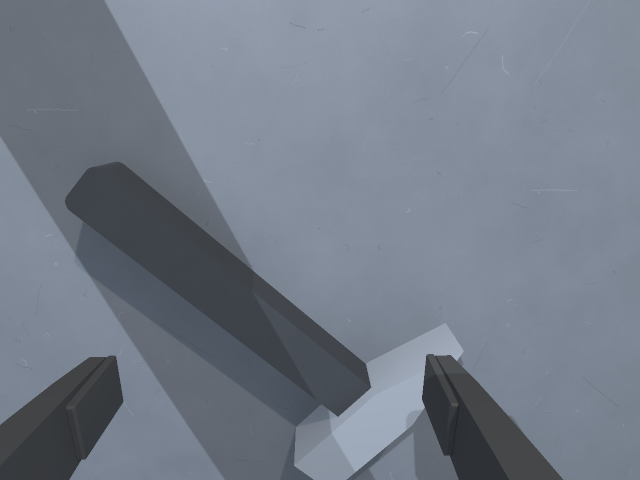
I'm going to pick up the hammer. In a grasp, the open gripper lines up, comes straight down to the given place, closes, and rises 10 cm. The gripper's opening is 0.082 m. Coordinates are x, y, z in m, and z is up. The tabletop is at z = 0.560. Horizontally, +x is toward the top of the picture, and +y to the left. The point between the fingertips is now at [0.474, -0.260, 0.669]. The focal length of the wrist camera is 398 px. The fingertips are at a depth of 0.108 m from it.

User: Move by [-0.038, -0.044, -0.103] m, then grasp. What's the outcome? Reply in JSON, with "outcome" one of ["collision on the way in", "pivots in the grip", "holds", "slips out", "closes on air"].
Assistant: {"outcome": "collision on the way in"}

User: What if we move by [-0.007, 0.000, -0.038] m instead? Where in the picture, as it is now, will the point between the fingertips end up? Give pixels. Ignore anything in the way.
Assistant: [283, 330]

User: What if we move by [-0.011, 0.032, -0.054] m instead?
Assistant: [208, 318]

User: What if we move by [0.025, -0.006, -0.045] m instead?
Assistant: [300, 240]

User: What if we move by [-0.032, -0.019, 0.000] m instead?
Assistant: [342, 469]
